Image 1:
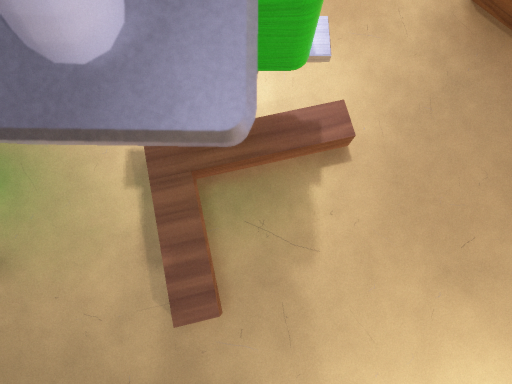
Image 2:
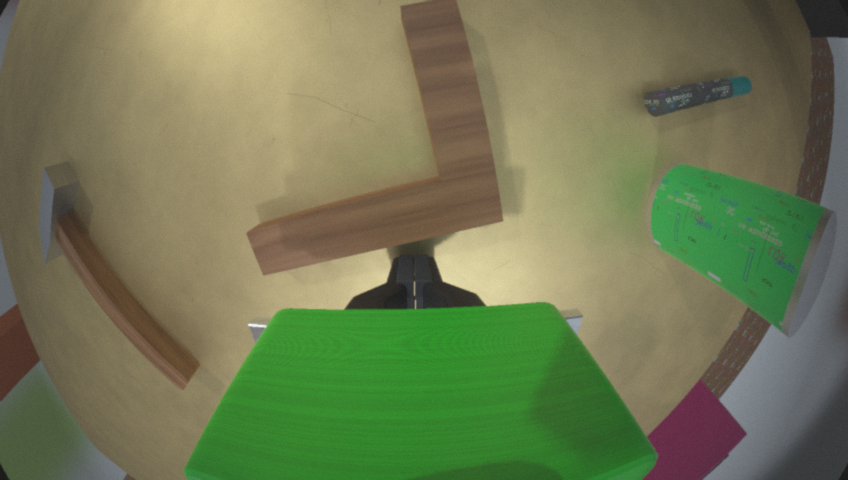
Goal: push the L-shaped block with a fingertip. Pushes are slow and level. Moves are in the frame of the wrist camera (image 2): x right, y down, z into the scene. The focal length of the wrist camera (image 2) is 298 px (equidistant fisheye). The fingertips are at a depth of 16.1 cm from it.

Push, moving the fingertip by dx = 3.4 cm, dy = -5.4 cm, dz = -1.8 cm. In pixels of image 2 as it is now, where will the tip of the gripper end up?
[481, 166]

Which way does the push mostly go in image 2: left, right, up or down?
up

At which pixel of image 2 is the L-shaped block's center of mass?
[397, 168]

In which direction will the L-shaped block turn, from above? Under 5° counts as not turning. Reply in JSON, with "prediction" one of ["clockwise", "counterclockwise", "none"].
{"prediction": "counterclockwise"}
